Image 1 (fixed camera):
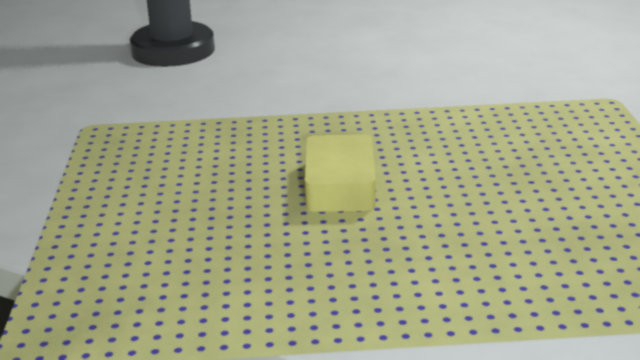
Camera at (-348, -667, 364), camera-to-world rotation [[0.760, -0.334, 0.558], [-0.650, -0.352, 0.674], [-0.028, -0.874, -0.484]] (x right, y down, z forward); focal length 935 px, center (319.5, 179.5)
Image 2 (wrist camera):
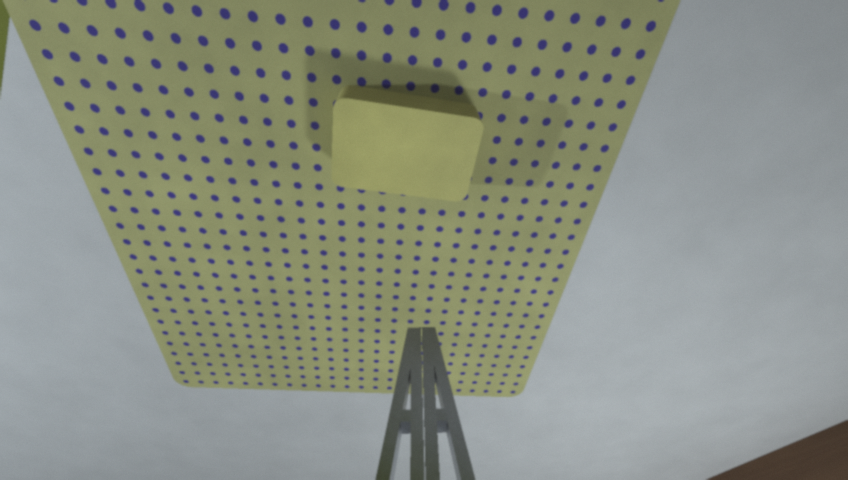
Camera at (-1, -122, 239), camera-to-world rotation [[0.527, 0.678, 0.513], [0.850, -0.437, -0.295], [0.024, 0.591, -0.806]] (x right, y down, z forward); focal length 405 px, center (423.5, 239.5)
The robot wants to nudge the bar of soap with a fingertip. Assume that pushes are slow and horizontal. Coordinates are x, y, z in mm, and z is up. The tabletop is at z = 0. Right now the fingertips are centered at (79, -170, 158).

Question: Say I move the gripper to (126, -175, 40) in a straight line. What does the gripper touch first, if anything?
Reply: Nothing
